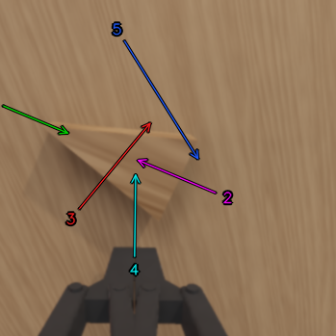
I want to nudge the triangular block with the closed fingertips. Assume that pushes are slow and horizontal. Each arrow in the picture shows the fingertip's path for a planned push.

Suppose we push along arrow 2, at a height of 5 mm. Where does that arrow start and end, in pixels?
From (215, 192) to (138, 160)

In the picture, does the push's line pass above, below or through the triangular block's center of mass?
Through it

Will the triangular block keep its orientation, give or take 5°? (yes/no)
yes
